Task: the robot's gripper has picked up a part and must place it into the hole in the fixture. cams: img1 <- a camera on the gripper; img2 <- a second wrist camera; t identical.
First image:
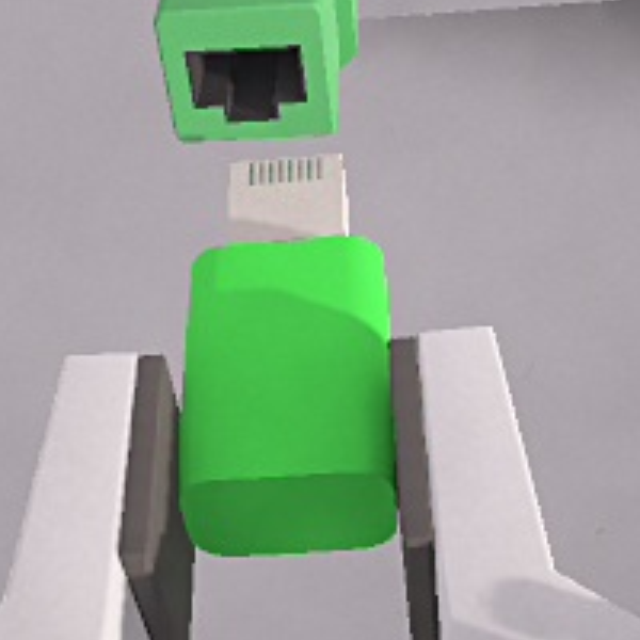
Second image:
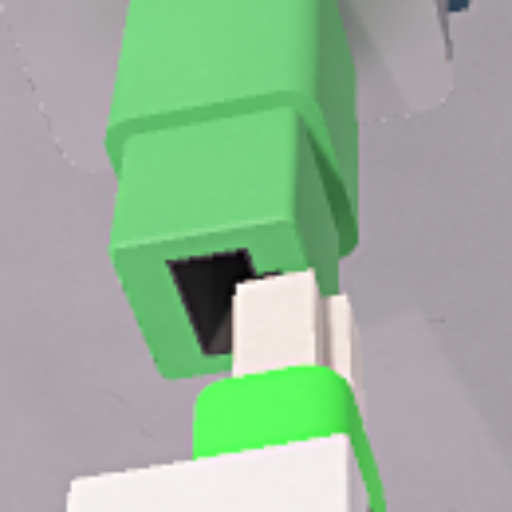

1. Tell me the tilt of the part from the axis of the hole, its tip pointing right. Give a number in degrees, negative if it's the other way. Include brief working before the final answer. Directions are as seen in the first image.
Tip at (289, 180)
30 mm back along its center line: (289, 398)
If it were straight, that would be at (272, 389)
The difference has a component of 18.6 px right
At about 11.18 px/mm, that's 18.6 / 11.18 = 1.7 mm
Its rear end leans asin(1.7 / 30) = 3° that way, so its tip points left
=> -3
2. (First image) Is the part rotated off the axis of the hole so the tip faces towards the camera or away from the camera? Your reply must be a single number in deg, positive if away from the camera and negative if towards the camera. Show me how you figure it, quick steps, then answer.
If it were straight, the part would be seen about 40° from end-on
It's seen about 42° from end-on
Its rear end leans 42 - 40 = 2° away from the camera, so its tip points towards the camera
=> -2
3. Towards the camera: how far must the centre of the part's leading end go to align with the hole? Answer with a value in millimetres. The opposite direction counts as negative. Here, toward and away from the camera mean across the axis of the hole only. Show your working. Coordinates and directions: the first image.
The first image: tip at (289, 180), hole at (246, 77)
The second image: tip at (290, 325), hole at (225, 303)
Let g be the gap along the axis, d the offset away from the first image's camera, and s the offset to the right in the first image
s ≈ 5.8 mm
In the first image it looks 10.3 mm out along the axis: 0.58 g + 0.81 d - 0.03 s = 10.3
In the second image it looks 1.4 mm out along the axis: 0.69 g - 0.09 d - 0.72 s = 1.4
Solving: g = 8.9 mm, d = 6.5 mm
=> 6.5
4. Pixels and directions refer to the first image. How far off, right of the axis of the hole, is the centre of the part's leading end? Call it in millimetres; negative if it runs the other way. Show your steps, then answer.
Tip at (289, 180), hole at (246, 77)
Gap along the axis ≈ 8.9 mm
Pushed straight in, it lands at (293, 129)
Its miss has a component of 52.5 px right
Scale that way ≈ 9.12 px/mm
Offset = 52.5 / 9.12 = 5.8 mm
=> 5.8
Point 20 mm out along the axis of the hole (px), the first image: (230, 195)
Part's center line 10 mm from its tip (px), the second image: (291, 406)
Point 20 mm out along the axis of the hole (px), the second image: (212, 468)
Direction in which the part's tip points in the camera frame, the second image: [0.00, -0.49, 0.87]
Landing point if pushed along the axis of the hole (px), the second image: (293, 256)
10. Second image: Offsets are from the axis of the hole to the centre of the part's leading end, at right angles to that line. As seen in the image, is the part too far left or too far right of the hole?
Too far right
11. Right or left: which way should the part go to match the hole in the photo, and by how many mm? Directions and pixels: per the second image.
Left, 5.9 mm
